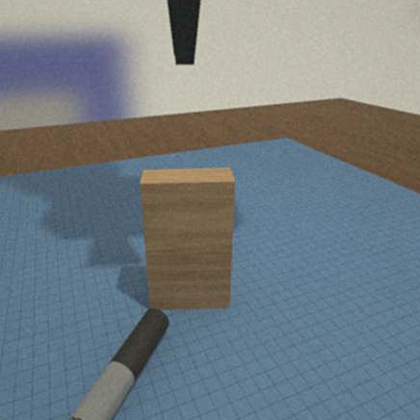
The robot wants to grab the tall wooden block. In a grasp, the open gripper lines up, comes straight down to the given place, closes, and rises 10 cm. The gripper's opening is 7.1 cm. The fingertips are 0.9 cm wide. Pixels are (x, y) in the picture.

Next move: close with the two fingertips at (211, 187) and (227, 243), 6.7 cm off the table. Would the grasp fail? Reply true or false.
false
